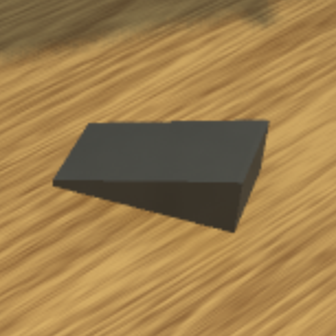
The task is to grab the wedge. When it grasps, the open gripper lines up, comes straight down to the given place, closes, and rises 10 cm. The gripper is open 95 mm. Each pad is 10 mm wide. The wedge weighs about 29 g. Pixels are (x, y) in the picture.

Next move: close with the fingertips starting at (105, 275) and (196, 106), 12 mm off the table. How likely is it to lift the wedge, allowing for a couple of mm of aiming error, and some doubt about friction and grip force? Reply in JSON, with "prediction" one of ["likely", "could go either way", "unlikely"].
{"prediction": "could go either way"}
